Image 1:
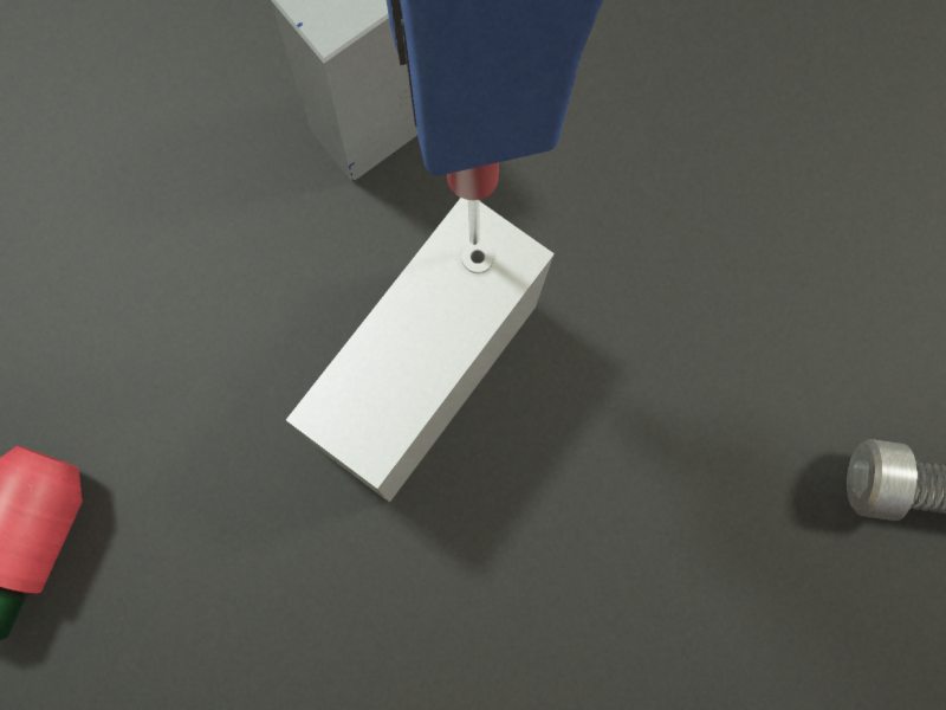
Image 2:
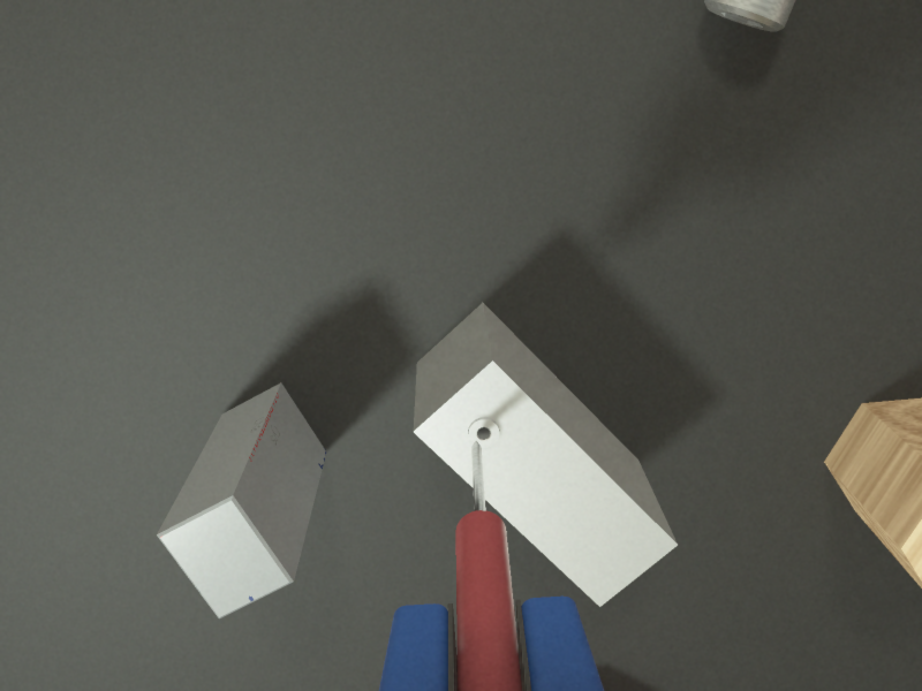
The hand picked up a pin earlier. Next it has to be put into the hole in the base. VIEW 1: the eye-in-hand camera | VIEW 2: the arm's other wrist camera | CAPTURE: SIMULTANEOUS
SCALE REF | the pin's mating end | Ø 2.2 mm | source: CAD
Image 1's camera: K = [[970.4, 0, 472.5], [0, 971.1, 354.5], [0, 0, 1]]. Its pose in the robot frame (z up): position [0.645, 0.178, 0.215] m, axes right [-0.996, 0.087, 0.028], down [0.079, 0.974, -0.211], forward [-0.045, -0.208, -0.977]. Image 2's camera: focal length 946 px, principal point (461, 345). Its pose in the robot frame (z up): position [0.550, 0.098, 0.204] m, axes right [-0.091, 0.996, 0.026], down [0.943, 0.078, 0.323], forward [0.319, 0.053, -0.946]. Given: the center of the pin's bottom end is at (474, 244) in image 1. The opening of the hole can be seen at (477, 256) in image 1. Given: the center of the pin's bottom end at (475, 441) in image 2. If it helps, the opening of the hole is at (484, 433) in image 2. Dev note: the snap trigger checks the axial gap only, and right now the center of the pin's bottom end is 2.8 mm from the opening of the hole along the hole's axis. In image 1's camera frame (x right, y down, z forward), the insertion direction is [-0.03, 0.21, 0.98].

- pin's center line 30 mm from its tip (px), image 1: (473, 189)
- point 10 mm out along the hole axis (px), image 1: (479, 241)
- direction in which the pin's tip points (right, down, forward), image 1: [0.01, 0.22, 0.98]
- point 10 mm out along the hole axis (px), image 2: (486, 453)
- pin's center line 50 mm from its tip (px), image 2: (483, 579)
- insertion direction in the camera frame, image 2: [-0.03, -0.32, 0.95]
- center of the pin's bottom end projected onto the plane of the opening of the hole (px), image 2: (475, 435)
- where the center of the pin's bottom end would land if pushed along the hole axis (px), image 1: (474, 248)

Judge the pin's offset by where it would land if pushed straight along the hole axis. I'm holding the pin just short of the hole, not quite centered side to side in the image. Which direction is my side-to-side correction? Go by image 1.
Rightward.

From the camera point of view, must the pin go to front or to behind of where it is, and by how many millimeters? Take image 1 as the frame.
To front, 1.7 mm

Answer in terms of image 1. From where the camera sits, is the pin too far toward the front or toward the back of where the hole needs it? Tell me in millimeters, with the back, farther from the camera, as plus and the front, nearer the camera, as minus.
+1.7 mm

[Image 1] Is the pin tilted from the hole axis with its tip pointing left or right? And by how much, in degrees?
right, 2 degrees

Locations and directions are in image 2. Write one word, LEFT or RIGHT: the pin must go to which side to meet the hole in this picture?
RIGHT

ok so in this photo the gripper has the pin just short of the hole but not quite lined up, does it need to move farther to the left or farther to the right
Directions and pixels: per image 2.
farther to the right
